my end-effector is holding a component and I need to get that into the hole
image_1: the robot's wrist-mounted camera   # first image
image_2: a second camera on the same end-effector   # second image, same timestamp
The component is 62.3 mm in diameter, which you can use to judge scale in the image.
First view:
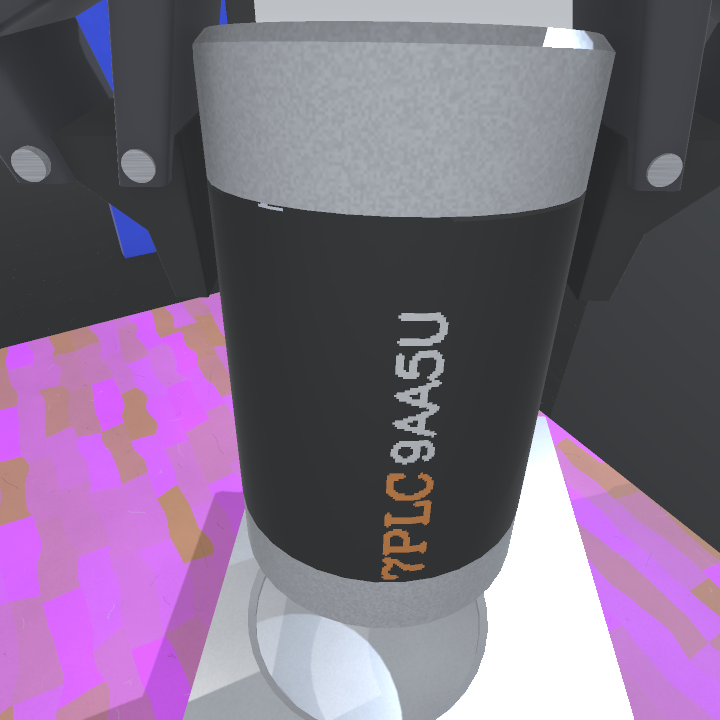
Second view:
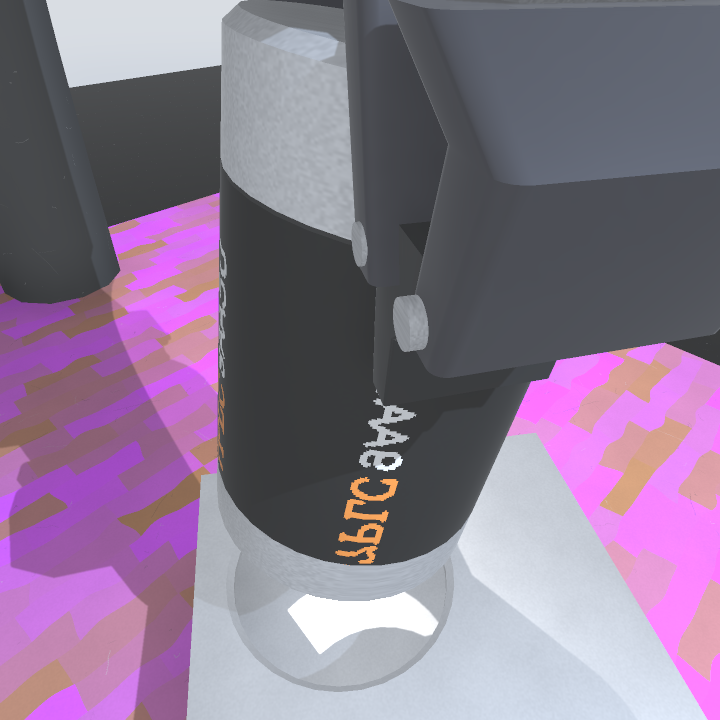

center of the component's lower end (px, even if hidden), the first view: (377, 516)
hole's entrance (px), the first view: (368, 600)
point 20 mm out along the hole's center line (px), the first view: (370, 561)
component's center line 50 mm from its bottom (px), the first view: (386, 332)
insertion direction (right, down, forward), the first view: [-0.02, 0.79, 0.61]
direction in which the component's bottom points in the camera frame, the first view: [-0.02, 0.88, 0.48]
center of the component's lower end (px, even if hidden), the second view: (342, 489)
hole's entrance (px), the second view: (340, 567)
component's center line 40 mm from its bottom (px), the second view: (369, 366)
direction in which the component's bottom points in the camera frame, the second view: [-0.16, 0.79, 0.58]
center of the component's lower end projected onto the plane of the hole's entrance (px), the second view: (342, 570)
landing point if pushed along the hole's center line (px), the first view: (372, 599)
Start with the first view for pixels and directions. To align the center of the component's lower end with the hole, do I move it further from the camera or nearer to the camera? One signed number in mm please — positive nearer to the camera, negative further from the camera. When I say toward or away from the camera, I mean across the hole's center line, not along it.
0.3
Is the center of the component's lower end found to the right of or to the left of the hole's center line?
right
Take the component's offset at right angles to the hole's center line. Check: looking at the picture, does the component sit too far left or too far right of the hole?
Too far right
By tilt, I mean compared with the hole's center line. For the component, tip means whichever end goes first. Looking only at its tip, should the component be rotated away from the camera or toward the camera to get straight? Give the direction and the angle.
Away from the camera, 9°
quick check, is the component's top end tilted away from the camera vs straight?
yes
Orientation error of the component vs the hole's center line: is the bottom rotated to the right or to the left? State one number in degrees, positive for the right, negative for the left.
1
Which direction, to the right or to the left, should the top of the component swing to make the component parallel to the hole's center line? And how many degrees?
right, 1°
